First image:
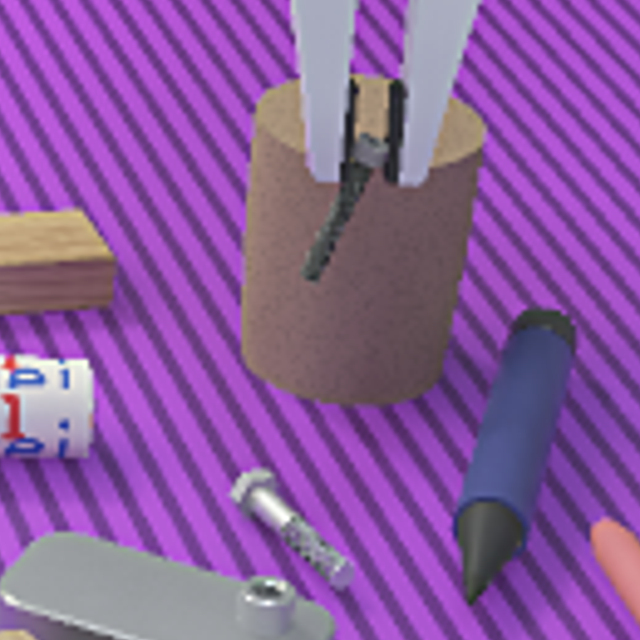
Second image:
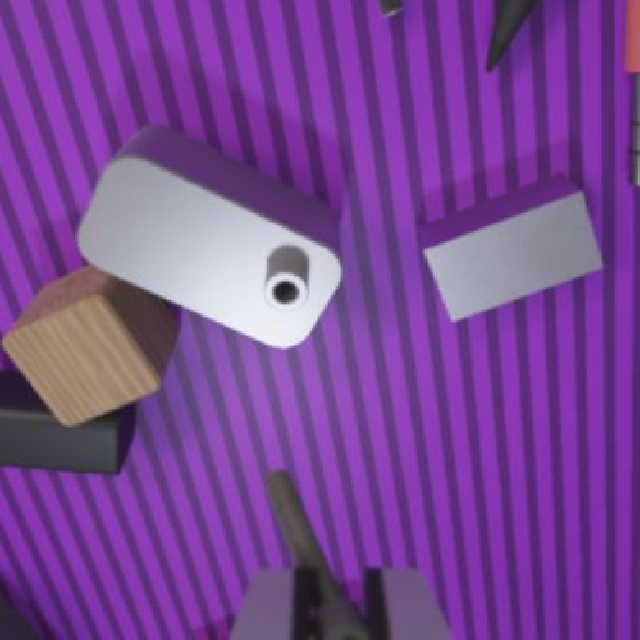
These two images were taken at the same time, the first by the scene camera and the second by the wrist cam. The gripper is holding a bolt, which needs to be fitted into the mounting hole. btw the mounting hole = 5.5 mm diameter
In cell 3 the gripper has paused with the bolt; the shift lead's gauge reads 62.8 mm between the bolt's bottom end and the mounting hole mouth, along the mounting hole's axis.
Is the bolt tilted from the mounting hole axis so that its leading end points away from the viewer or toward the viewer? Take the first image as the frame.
toward
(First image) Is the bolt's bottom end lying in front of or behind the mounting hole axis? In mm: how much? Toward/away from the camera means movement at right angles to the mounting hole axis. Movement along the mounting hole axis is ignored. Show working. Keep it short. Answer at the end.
The first image: leading end at (308, 277), mounting hole at (269, 589)
The second image: leading end at (276, 479), mounting hole at (285, 292)
Let g be the gap along the axis, d the offset away from the first image's camera, and s the offset to the right in the first image
s ≈ 0.5 mm
In the first image it looks 55.2 mm out along the axis: 0.86 g + 0.51 d = 55.2
In the second image it looks 26.9 mm out along the axis: 0.46 g - 0.88 d + 0.09 s = 26.9
Solving: g = 62.8 mm, d = 2.3 mm
=> 2.3 mm behind
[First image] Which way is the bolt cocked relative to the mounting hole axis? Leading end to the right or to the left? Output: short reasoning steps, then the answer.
Leading end at (308, 277)
20 mm back along its center line: (355, 180)
If it were straight, that would be at (320, 175)
The difference has a component of 35.5 px to the right
At about 5.83 px/mm, that's 35.5 / 5.83 = 6.1 mm
Its rear end leans asin(6.1 / 20) = 18° that way, so its leading end points to the left
=> left
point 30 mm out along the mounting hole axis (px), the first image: (285, 446)
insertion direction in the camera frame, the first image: [-0.04, 0.90, 0.43]
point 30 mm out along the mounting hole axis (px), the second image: (280, 365)
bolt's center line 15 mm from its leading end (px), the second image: (309, 557)
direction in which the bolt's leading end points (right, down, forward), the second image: [-0.31, -0.36, 0.88]
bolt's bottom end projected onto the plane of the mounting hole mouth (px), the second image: (289, 284)
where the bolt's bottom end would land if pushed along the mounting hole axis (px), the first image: (272, 583)
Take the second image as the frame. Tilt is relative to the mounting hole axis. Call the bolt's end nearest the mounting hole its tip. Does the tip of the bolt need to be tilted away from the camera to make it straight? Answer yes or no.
no
